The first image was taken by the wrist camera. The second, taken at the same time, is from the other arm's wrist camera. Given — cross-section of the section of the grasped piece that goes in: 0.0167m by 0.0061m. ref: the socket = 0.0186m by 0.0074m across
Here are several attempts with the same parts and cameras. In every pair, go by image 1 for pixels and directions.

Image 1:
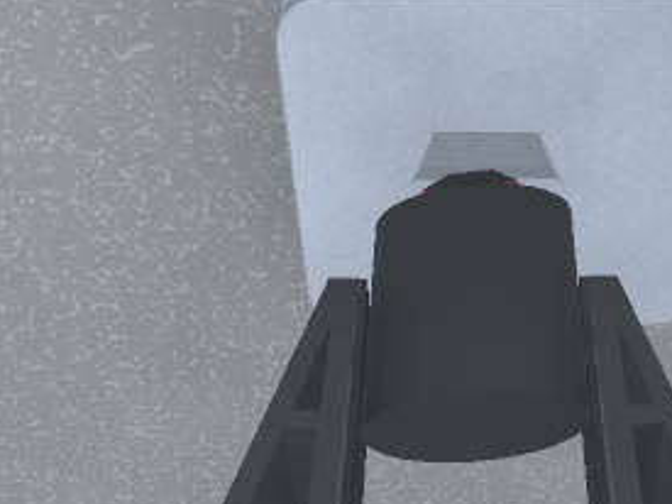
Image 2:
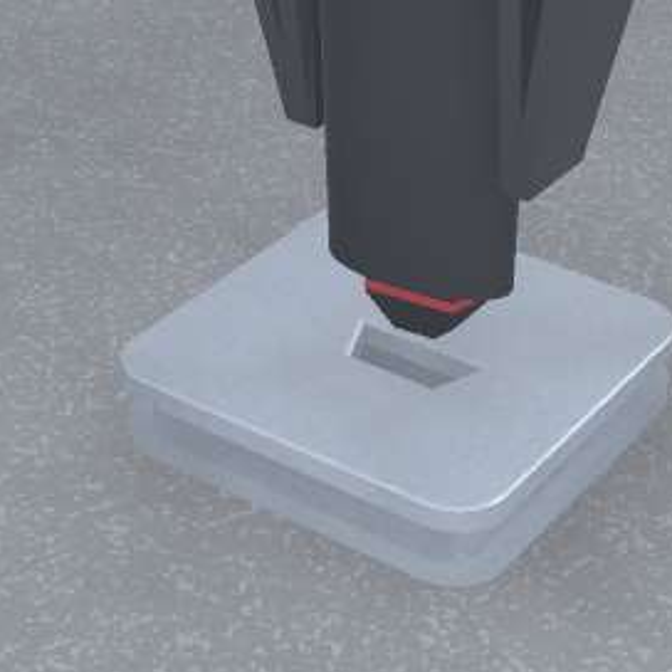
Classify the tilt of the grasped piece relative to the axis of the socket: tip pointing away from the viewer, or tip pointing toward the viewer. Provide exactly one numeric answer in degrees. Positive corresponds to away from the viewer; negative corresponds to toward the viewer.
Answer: 0
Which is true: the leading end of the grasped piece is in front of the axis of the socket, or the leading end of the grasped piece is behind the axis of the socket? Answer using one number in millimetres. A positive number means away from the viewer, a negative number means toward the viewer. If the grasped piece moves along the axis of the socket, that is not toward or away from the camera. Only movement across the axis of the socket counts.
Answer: -0.1
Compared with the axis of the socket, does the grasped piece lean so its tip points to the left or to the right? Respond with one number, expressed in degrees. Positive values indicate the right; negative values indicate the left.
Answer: 0
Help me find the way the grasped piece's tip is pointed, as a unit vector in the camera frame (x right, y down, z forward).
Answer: [-0.03, -0.69, 0.72]

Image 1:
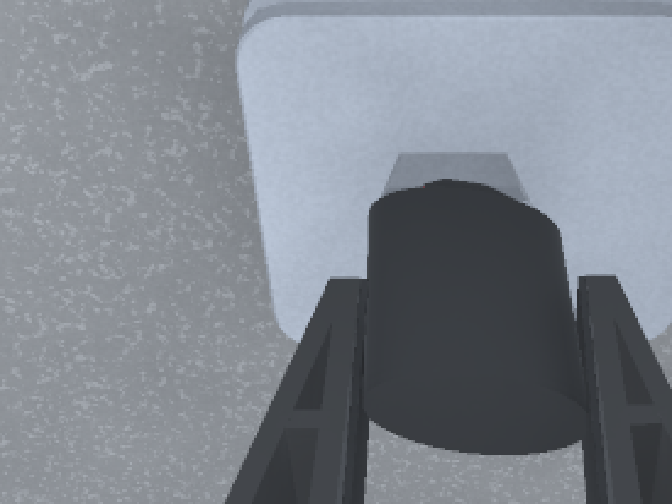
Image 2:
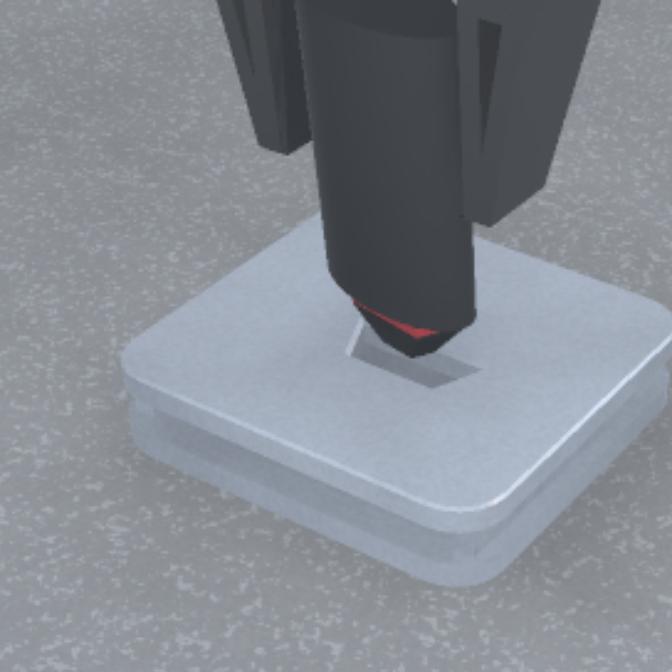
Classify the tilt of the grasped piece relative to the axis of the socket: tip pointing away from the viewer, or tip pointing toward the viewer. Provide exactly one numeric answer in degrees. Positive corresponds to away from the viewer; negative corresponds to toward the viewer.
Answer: 4
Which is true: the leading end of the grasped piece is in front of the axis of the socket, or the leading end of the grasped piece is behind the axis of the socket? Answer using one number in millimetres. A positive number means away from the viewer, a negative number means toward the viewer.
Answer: 1.3
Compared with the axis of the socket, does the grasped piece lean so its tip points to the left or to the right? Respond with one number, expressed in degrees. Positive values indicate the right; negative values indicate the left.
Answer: -2
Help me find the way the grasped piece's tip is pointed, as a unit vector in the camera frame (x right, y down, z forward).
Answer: [-0.07, -0.63, 0.77]

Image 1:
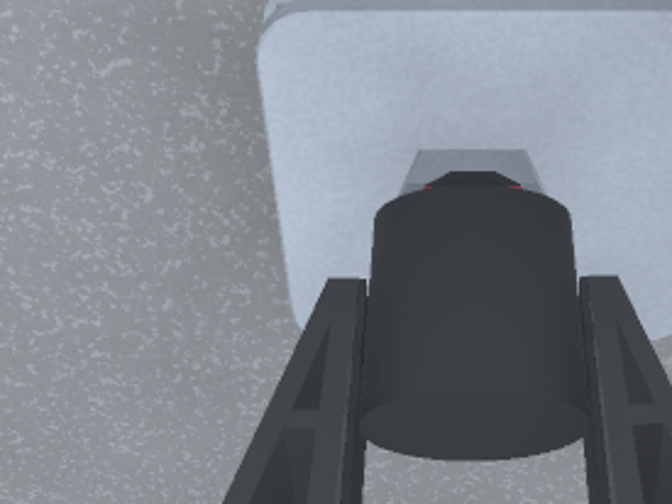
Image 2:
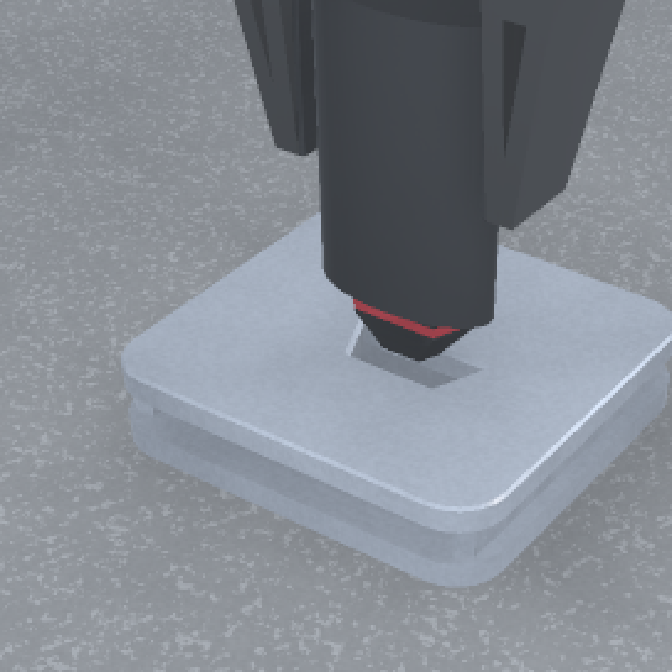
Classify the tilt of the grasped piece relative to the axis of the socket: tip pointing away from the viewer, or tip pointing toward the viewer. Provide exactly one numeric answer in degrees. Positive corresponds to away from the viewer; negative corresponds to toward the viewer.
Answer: 0
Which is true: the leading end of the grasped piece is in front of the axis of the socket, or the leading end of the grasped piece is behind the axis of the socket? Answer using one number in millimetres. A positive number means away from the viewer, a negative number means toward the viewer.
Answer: 0.0
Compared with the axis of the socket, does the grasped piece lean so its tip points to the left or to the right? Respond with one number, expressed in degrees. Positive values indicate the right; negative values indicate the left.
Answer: 0
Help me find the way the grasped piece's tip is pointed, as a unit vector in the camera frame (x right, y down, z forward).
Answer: [-0.03, -0.69, 0.72]

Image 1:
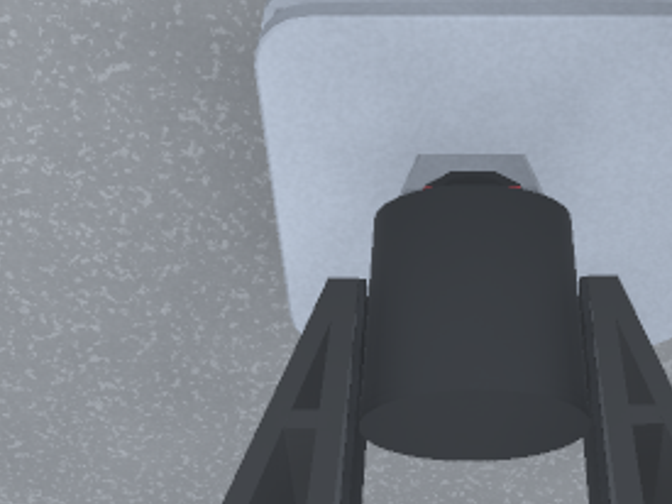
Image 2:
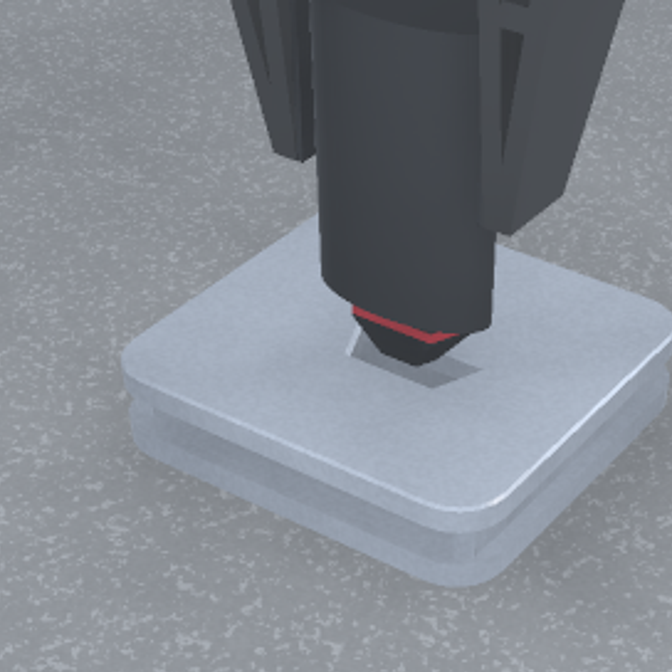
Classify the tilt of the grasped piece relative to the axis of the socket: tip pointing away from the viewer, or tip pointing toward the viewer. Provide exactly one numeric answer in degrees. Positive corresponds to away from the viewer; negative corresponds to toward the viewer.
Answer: 0
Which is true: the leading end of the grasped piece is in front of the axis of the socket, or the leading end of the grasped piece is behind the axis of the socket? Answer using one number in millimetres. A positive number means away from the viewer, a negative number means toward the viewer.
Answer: -0.3
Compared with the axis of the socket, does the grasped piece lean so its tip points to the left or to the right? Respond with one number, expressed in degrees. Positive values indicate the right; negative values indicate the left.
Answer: 0
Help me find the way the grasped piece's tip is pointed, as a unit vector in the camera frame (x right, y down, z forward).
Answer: [-0.03, -0.69, 0.72]
